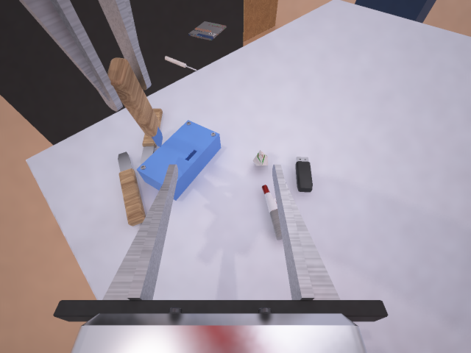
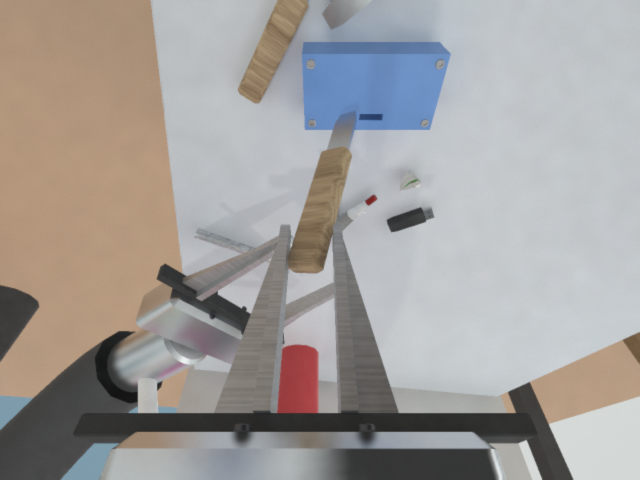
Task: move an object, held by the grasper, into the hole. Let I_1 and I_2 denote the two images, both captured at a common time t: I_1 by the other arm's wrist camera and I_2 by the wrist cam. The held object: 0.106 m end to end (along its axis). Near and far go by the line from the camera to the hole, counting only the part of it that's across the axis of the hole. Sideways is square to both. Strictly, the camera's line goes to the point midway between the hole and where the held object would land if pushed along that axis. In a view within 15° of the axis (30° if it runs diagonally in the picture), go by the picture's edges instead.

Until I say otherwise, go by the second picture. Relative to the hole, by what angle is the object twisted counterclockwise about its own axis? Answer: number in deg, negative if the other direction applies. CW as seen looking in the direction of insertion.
27.0

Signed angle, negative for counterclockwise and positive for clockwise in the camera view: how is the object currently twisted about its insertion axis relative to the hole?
-27.0°

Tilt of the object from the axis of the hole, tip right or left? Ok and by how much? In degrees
Right, 17.5°

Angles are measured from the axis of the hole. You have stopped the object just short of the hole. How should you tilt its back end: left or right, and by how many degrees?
Right, 17.5°

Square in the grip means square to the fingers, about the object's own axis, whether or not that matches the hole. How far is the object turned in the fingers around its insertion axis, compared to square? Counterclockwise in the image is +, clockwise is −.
28.9°

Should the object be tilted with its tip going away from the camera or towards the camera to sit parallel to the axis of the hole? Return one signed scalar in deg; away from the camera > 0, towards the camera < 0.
11.4

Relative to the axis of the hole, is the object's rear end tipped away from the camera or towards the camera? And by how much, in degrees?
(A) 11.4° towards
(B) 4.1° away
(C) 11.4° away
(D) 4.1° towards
C

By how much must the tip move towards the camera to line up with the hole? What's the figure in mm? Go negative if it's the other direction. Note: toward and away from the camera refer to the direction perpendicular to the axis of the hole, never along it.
-21.1

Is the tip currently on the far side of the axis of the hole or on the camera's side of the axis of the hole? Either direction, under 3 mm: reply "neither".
Camera's side

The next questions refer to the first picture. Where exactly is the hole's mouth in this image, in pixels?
(191, 155)

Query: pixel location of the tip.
(161, 142)

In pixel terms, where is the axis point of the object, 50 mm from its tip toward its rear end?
(146, 118)

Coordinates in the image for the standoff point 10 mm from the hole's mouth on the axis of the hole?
(189, 149)

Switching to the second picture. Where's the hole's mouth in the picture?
(370, 117)

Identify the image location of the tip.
(348, 113)

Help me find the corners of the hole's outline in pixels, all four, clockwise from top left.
(359, 114), (382, 114), (381, 120), (359, 120)

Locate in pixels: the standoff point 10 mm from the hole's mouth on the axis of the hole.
(372, 123)

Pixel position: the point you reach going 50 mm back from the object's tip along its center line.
(330, 176)

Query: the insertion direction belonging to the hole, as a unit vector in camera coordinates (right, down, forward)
[0.00, -0.73, 0.68]

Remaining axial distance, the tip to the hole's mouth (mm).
30.0 mm

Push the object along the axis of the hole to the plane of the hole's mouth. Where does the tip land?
(345, 93)

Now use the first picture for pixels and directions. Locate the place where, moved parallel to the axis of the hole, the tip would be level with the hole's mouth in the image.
(169, 160)

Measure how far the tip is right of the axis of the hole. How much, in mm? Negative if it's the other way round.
-25.1
